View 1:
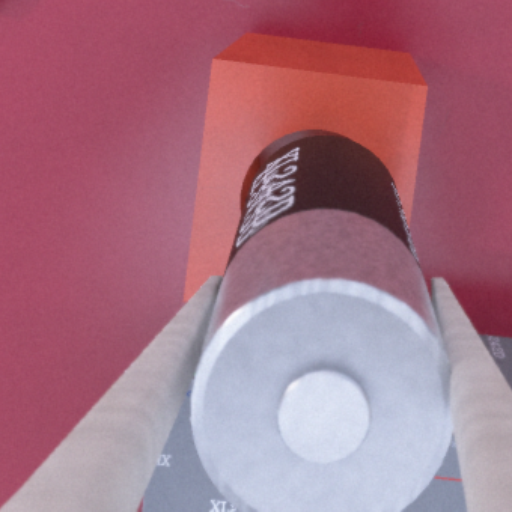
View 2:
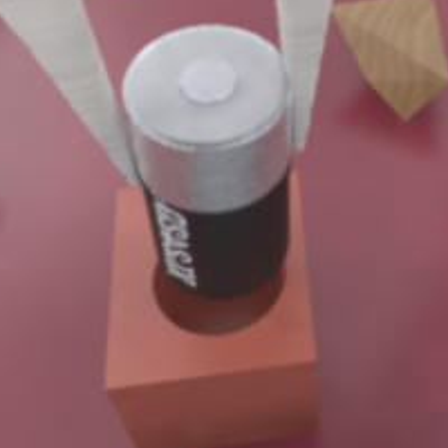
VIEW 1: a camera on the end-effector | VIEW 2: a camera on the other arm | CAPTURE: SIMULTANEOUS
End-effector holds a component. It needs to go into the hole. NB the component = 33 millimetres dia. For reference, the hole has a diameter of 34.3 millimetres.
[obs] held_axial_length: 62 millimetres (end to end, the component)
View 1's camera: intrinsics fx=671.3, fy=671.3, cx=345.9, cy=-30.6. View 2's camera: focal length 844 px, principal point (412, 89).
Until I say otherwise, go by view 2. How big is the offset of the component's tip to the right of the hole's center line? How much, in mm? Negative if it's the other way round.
2.6
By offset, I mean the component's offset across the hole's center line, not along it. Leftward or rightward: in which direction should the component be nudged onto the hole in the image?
Leftward
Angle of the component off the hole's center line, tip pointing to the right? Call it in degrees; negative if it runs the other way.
-3
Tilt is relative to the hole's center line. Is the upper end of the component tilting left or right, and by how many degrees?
Right, 3 degrees
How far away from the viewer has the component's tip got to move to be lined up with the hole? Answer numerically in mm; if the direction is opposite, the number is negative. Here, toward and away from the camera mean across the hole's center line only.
-2.5
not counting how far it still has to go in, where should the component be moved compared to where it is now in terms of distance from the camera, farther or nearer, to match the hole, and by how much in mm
nearer, 2.5 mm
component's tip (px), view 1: (322, 210)
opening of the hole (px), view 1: (314, 203)
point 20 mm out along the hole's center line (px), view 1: (308, 240)
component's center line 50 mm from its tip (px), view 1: (323, 356)
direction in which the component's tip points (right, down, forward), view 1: [-0.04, -0.05, 1.00]
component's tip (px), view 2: (224, 241)
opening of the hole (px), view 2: (220, 274)
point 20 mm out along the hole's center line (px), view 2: (211, 233)
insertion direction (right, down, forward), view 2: [-0.07, 0.66, 0.75]
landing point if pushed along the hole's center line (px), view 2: (228, 263)
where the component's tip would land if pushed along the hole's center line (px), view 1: (325, 192)
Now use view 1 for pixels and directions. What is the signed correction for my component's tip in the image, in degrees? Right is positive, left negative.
3°
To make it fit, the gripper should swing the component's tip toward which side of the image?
Right
